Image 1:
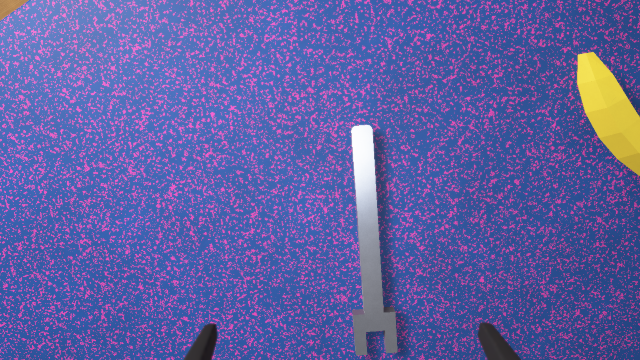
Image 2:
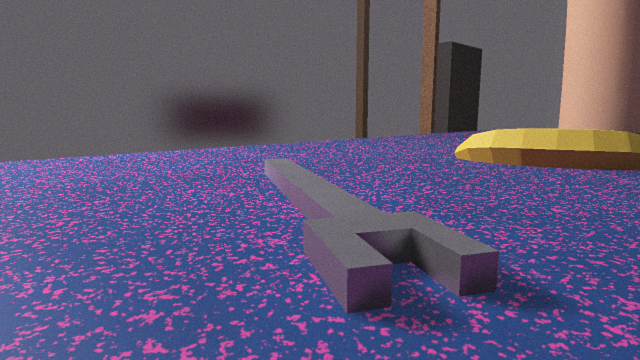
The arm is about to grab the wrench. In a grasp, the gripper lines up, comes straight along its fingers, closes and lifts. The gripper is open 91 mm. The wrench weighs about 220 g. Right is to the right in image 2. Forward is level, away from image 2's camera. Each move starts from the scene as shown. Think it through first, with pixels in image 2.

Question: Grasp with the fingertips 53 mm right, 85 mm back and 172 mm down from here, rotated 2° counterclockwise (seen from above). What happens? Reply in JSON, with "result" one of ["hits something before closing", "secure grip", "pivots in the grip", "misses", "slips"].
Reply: Open fingertips: [192, 253] and [536, 225]
Their height above the table: 6 mm
Way in: clear.
The fingers overlap it by 4 mm from their tips.
Width at the pads: 33 mm
Once gripped, the pads press on it head-on.
Weight: about 220 g
Center of mass: [316, 196]
The pads can hold that.
Answer: {"result": "secure grip"}

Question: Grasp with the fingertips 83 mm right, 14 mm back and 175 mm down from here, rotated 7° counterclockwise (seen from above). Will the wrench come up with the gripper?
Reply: Open fingertips: [328, 200] and [511, 187]
Their height above the table: 3 mm
Way in: a finger hits the wrench at [330, 189].
Answer: No

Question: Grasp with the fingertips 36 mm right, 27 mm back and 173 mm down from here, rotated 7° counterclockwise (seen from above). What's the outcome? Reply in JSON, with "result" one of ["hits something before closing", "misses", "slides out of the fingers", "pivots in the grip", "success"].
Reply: Open fingertips: [199, 201] and [418, 187]
Their height above the table: 5 mm
Way in: clear.
The fingers overlap it by 5 mm from their tips.
Width at the pads: 14 mm
Once gripped, the pads press on it head-on.
Weight: about 220 g
Center of mass: [316, 196]
The pads can hold that.
Answer: {"result": "success"}

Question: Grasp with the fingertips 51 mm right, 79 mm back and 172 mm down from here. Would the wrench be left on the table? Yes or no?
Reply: Open fingertips: [193, 242] and [521, 221]
Their height above the table: 6 mm
Way in: clear.
The fingers overlap it by 4 mm from their tips.
Width at the pads: 33 mm
Once gripped, the pads press on it about 5° from head-on.
Weight: about 220 g
Center of mass: [316, 196]
The pads can hold that.
Answer: No
